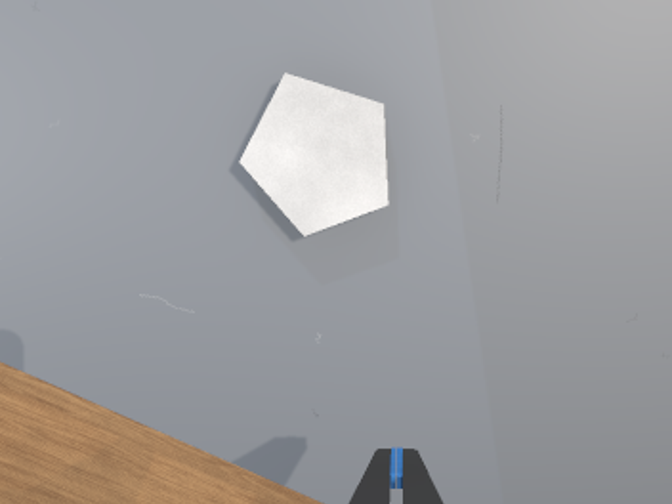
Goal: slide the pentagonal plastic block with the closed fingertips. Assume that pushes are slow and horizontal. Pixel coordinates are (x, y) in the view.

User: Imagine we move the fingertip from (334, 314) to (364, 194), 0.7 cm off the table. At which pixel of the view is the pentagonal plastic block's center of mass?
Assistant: (322, 157)

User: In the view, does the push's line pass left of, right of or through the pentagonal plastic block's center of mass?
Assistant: Right of it

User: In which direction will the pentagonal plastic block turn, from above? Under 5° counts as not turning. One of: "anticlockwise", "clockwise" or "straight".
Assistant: anticlockwise
